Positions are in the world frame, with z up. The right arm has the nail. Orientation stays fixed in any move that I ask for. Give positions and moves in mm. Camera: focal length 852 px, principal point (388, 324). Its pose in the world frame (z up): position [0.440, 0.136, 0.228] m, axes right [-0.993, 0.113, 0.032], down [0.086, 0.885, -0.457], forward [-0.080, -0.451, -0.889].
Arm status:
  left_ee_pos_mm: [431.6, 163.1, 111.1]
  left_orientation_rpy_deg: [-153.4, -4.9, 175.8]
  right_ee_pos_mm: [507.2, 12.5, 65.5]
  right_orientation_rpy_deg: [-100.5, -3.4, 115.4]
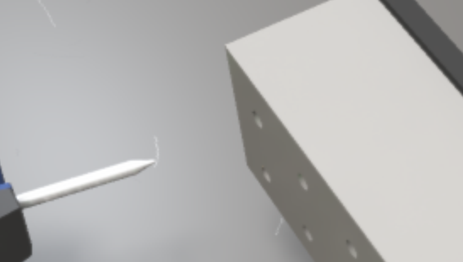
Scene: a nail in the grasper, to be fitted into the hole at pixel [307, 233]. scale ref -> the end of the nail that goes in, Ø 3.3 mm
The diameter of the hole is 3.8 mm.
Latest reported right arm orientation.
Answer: [-100.5, -3.4, 115.4]
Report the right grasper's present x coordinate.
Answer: 507.2 mm
